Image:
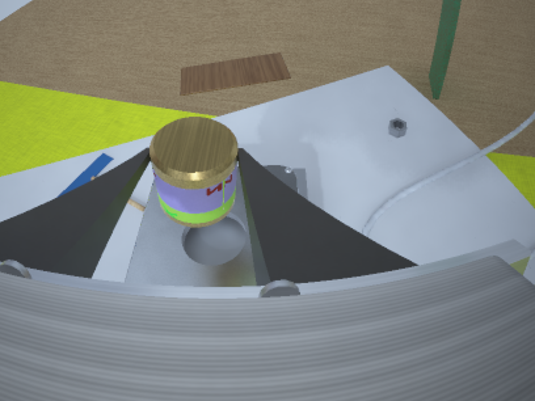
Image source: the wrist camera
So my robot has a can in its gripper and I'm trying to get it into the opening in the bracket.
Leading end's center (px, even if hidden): (197, 197)
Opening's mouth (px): (213, 236)
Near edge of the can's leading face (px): (206, 224)
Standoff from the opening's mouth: 46 mm
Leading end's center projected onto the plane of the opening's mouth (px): (212, 242)
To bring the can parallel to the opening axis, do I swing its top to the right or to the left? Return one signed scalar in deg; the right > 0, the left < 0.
-8
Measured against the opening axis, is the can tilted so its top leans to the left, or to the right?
Right
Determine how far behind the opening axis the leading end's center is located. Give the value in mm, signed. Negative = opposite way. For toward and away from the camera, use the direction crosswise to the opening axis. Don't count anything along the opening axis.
-4
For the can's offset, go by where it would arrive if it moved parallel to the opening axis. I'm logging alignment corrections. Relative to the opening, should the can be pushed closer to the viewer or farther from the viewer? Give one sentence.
It should be pushed farther from the viewer.
